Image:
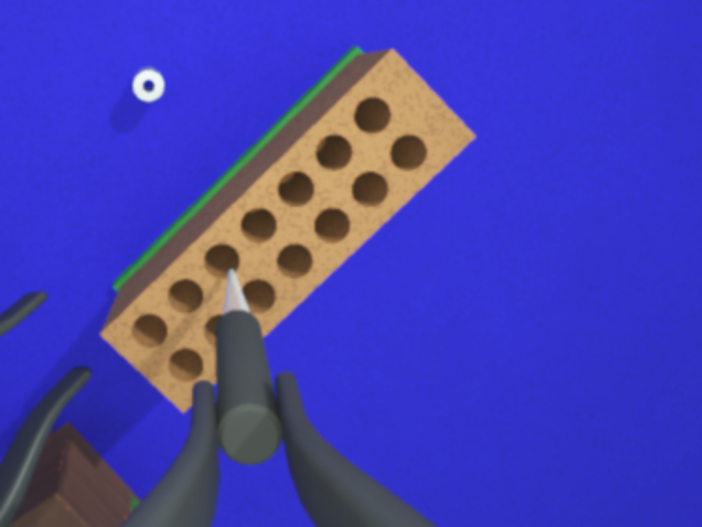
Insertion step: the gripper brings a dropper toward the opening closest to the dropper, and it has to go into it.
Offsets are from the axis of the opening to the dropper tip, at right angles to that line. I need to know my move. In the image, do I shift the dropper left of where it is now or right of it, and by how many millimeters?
Left of it, 3.0 mm

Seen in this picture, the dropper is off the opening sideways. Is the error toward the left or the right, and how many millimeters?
Toward the right, 3.0 mm

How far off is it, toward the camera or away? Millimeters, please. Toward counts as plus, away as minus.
-2.9 mm

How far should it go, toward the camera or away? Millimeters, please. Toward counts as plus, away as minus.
+2.9 mm
